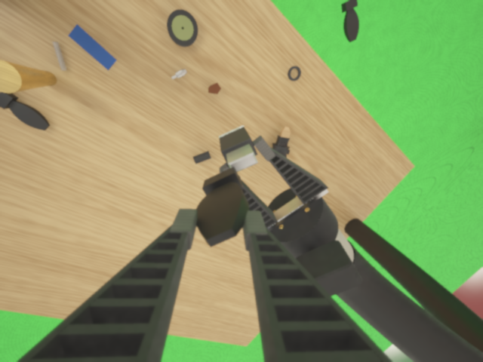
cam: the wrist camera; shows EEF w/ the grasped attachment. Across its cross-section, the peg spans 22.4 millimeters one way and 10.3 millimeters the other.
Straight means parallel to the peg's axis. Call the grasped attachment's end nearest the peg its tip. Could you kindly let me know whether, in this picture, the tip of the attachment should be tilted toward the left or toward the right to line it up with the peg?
The tip should be tilted toward the left.
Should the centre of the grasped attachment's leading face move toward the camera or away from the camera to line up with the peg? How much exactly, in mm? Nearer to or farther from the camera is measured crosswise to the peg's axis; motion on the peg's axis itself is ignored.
9.9 mm toward
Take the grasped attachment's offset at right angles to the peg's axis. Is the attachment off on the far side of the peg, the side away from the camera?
Yes
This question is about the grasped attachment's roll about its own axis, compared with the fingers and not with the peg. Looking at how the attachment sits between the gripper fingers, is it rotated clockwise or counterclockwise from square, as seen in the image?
Counterclockwise
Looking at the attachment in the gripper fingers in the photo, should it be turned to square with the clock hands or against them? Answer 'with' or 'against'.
with
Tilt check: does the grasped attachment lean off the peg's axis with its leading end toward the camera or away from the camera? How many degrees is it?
8° away
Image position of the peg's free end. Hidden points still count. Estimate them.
[243, 163]
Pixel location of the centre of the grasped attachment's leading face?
[222, 181]
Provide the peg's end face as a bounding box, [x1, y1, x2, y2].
[230, 154, 256, 172]
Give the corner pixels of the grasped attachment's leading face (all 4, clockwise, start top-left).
[203, 180], [234, 166], [241, 181], [212, 195]
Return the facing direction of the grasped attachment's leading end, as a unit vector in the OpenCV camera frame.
[-0.06, -0.34, 0.94]
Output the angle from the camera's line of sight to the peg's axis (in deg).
24
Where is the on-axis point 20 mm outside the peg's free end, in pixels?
[247, 174]
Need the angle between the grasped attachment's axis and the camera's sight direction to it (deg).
21
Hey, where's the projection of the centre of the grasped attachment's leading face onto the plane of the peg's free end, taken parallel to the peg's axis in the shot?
[222, 179]
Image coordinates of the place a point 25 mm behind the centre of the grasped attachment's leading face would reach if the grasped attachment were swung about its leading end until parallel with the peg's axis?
[224, 197]
